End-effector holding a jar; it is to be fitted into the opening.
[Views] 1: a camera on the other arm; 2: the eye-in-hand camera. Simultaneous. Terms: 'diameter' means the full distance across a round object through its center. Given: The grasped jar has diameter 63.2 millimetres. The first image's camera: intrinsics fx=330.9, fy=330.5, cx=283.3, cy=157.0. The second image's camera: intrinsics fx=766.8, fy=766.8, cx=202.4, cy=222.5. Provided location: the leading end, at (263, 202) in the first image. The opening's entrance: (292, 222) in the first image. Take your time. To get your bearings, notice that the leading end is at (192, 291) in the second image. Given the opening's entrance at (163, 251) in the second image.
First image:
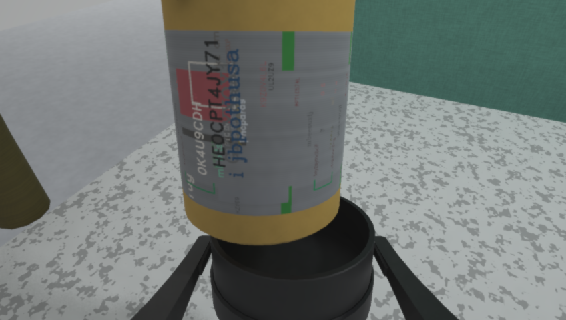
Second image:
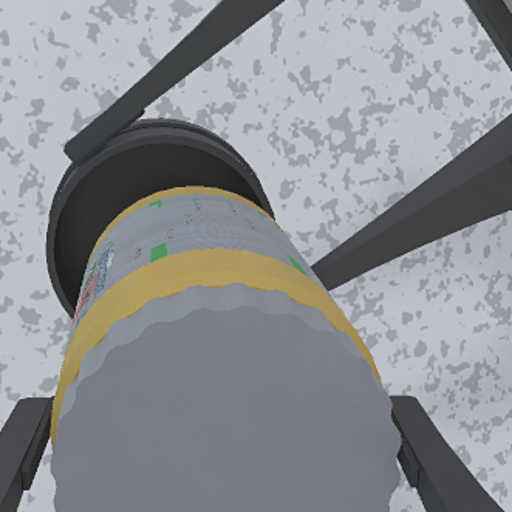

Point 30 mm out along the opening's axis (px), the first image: (292, 158)
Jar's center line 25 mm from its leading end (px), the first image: (262, 146)
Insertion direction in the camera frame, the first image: [0.00, 0.93, 0.37]
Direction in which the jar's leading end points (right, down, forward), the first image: [-0.01, 0.93, 0.36]
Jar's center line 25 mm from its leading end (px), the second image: (198, 321)
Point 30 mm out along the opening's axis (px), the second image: (168, 282)
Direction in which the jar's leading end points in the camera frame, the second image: [-0.08, -0.23, 0.97]
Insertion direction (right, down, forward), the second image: [-0.09, -0.23, 0.97]
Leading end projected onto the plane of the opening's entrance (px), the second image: (190, 280)
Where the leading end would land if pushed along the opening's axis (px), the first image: (263, 223)
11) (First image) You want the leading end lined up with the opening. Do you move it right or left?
Right
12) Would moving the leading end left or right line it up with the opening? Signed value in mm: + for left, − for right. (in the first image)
-12.3
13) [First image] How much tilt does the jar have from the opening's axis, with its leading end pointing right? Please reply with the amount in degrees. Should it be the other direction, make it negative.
-0.6
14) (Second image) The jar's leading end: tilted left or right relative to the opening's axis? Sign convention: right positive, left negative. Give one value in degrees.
0.8
